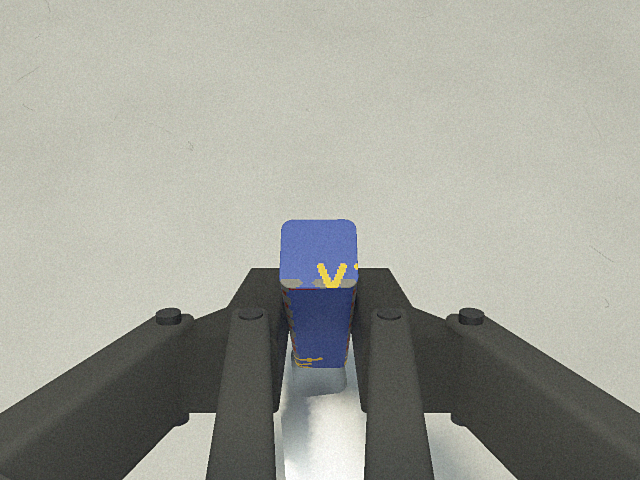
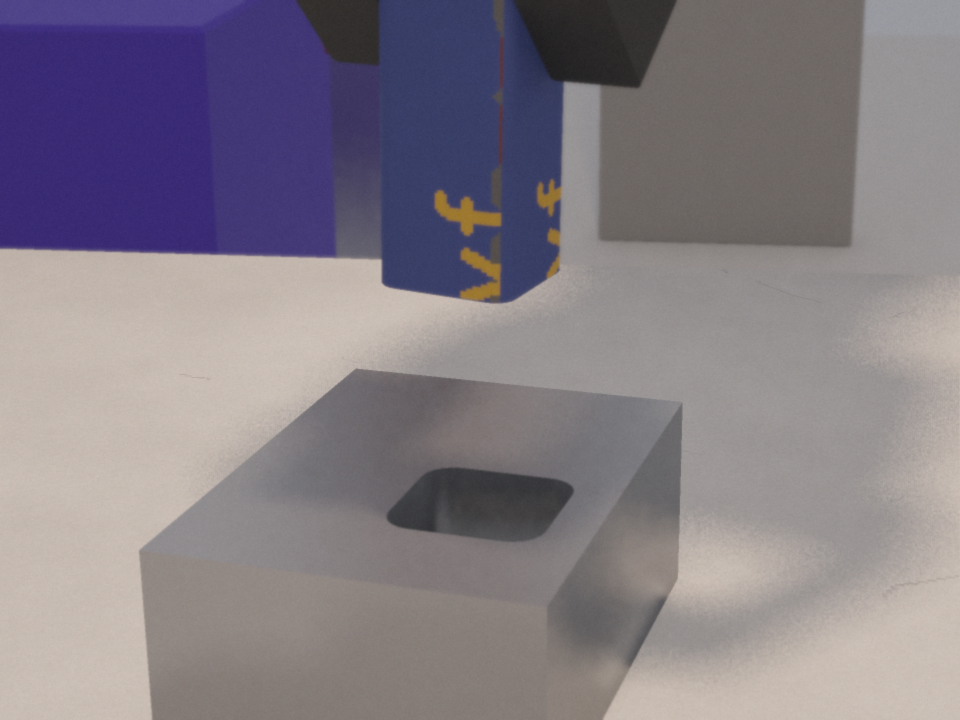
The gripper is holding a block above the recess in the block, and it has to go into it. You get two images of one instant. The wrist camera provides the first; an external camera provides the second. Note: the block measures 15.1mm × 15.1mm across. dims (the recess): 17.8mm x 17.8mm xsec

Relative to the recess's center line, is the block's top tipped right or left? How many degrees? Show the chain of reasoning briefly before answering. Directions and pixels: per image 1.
Bottom at [321, 342]
50 mm back along its center line: [319, 269]
If it were straight, that would be at [324, 269]
The difference has a component of 4.9 px left
At about 4.79 px/mm, that's 4.9 / 4.79 = 1.0 mm
Its top leans asin(1.0 / 50) = 1° that way, so its bottom points right
Answer: left, 1 deg

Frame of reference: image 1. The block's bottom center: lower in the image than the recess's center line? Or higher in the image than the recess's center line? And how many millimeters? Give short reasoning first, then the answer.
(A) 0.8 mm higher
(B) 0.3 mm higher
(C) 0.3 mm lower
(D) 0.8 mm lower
Bottom at [321, 342], recess at [318, 368]
Gap along the axis ≈ 25.9 mm
Pushed straight in, it lands at [320, 366]
Its miss has a component of 2.4 px up in the image
Scale that way ≈ 2.96 px/mm
Offset = 2.4 / 2.96 = 0.8 mm
Answer: A

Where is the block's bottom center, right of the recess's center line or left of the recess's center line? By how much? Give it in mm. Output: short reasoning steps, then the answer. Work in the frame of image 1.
Bottom at [321, 342], recess at [318, 368]
Gap along the axis ≈ 25.9 mm
Pushed straight in, it lands at [320, 366]
Its miss has a component of 1.4 px right
Scale that way ≈ 2.98 px/mm
Offset = 1.4 / 2.98 = 0.5 mm
Answer: right, 0.5 mm

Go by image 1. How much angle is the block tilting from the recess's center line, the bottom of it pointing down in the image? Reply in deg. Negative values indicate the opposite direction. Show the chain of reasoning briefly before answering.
Bottom at [321, 342]
50 mm back along its center line: [319, 269]
If it were straight, that would be at [324, 269]
The difference has a component of 0.8 px down in the image
At about 4.34 px/mm, that's 0.8 / 4.34 = 0.2 mm
Its top leans asin(0.2 / 50) = 0° that way
Answer: 0

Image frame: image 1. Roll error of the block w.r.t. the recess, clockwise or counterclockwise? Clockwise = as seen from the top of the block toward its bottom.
clockwise
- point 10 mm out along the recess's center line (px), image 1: [318, 360]
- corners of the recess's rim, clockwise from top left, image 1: [289, 345], [341, 339], [348, 391], [294, 398]
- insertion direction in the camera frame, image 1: [-0.01, 0.48, 0.88]
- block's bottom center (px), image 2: [471, 277]
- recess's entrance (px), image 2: [481, 502]
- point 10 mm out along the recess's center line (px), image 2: [480, 417]
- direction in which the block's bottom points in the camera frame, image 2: [-0.01, 0.94, 0.33]
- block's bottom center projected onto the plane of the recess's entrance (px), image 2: [474, 504]

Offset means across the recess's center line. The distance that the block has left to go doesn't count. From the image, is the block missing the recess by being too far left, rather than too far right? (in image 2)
Yes
